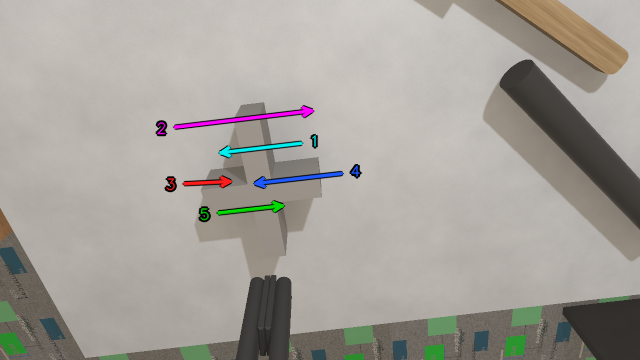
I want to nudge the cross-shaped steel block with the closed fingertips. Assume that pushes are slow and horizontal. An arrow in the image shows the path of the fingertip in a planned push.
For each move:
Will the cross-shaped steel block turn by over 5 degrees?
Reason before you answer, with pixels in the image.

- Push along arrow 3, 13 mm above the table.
Center of mass: (264, 182)
Path: (184, 183) to (229, 181)
Looking along the push, its line passes 1 mm left of the center of mass.
That leaves almost no lever to turn it.
Answer: No.
